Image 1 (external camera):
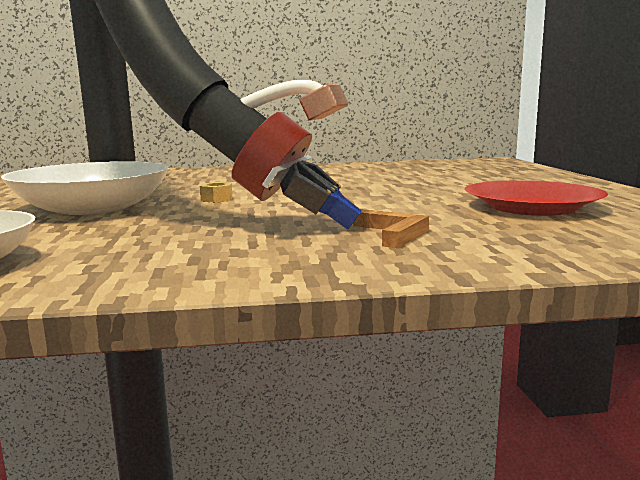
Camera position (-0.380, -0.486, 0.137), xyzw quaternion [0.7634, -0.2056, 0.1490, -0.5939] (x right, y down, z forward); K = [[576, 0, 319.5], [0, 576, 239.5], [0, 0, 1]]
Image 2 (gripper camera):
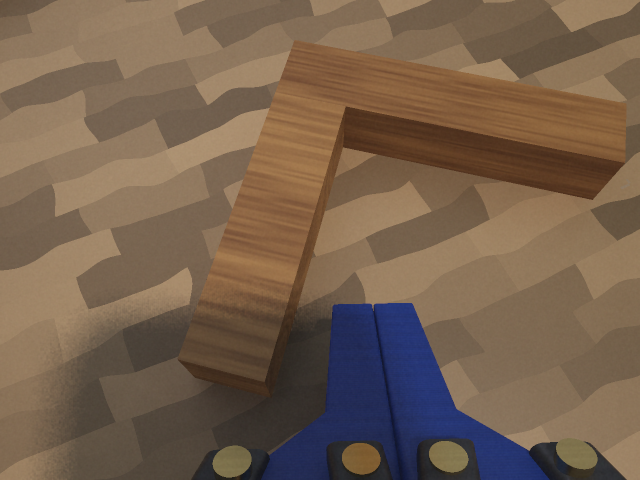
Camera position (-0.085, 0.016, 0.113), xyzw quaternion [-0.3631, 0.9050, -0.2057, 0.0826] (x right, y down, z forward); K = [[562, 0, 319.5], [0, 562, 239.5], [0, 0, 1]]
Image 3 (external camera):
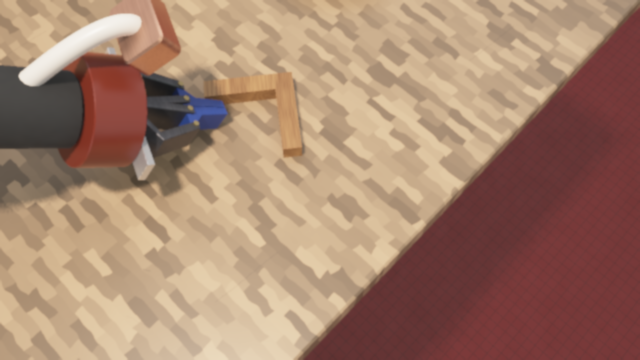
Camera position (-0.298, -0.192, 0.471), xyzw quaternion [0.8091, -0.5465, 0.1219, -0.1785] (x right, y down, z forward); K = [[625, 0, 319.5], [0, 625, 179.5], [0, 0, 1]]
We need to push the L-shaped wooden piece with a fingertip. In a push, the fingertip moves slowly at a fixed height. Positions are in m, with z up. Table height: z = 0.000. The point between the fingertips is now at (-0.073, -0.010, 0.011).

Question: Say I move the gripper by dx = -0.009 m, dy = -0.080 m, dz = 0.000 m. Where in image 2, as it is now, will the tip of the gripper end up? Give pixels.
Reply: (639, 124)

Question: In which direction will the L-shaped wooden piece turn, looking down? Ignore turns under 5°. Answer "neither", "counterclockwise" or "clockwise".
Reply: counterclockwise
